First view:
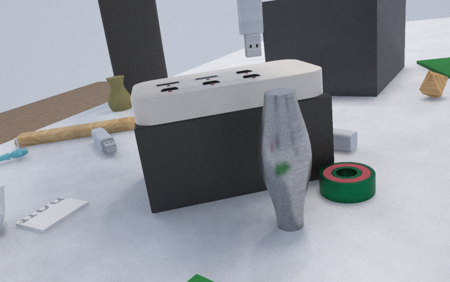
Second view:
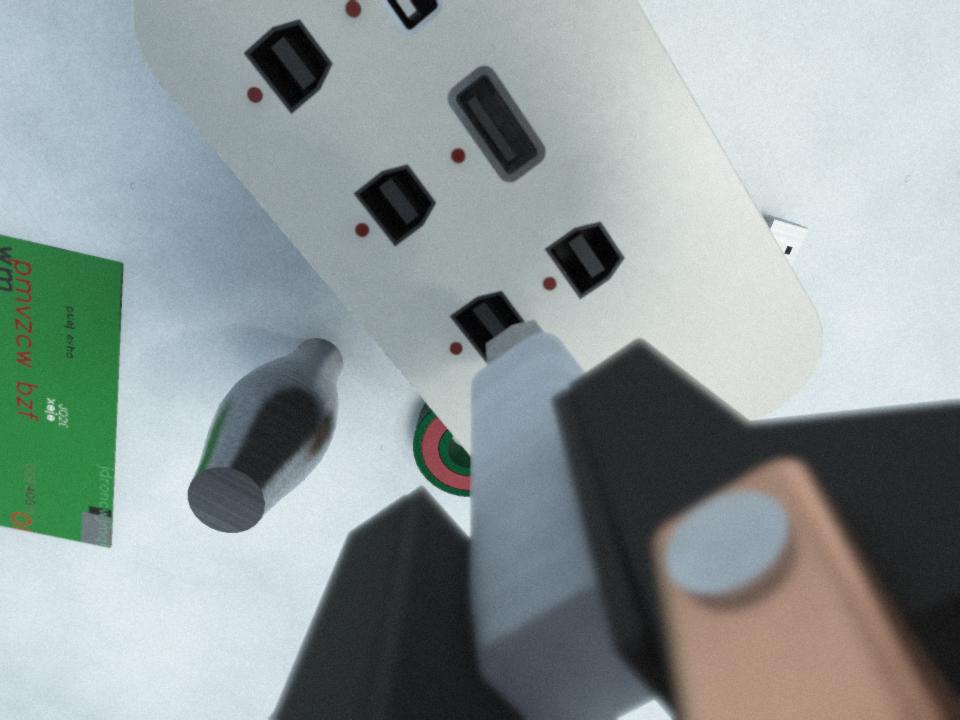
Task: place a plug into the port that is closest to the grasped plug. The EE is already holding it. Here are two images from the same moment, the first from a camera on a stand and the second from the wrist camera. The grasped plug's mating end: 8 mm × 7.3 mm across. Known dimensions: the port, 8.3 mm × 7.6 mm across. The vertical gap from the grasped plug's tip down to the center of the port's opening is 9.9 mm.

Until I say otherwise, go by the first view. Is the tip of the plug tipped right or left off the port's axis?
left

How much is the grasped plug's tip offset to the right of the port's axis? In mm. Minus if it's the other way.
2

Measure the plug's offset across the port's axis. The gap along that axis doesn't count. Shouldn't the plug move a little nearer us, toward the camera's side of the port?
Yes

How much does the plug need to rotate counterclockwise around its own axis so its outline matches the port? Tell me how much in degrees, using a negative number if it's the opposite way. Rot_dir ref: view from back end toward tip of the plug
-1
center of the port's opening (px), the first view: [250, 76]
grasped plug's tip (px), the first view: [252, 56]
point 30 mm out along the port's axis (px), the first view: [244, 19]
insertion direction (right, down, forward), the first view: [0.13, 0.94, 0.33]
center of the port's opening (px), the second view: [491, 323]
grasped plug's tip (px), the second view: [524, 349]
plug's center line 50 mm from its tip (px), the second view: [576, 621]
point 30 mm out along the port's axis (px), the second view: [490, 409]
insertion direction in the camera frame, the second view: [0.02, -0.36, 0.93]
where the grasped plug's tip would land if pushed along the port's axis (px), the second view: [521, 326]
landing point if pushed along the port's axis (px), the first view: [254, 74]
